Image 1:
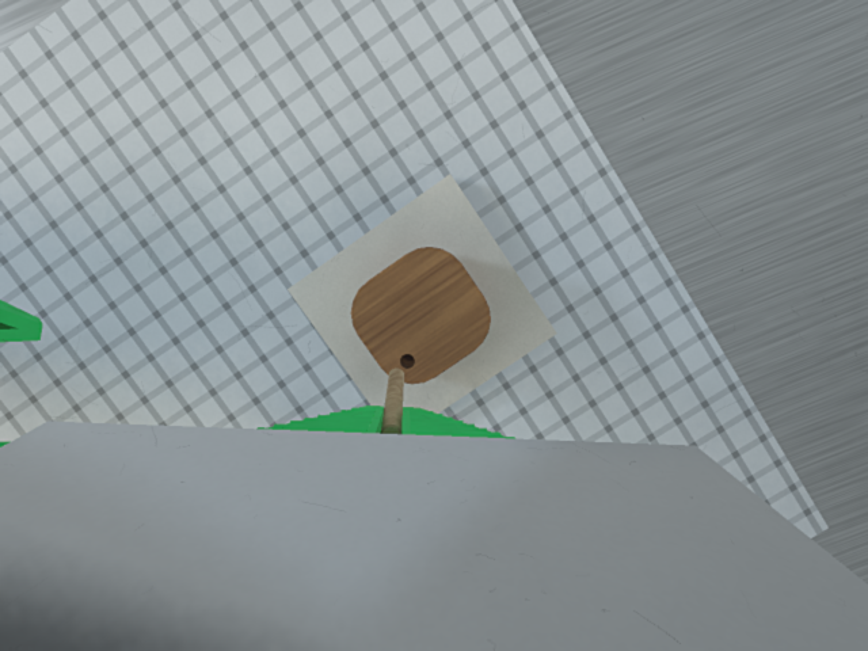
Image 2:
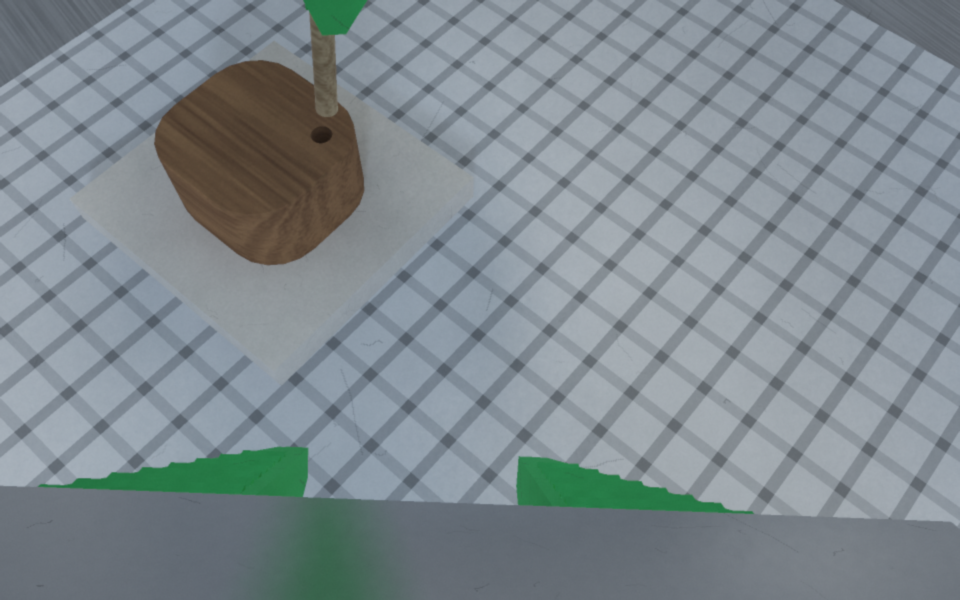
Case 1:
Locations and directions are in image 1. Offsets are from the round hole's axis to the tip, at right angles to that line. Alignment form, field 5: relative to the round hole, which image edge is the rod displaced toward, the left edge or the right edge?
Left edge

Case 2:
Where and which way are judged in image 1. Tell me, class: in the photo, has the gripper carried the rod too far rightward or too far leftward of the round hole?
It has carried it too far leftward.

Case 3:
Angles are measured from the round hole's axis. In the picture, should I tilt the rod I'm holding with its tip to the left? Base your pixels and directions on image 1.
No

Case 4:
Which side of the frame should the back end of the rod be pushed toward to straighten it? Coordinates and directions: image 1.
Left

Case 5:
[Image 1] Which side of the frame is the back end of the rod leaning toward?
Right

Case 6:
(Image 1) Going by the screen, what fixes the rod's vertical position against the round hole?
Bring it higher

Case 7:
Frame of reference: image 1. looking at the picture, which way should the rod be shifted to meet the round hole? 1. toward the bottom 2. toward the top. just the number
2

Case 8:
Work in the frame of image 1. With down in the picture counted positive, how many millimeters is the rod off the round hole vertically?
2 mm

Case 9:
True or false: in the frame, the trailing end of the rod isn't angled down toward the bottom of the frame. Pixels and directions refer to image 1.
False

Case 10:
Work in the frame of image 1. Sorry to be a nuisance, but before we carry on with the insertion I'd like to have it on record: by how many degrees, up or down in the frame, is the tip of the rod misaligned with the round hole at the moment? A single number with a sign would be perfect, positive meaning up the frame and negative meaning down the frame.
+7.0°
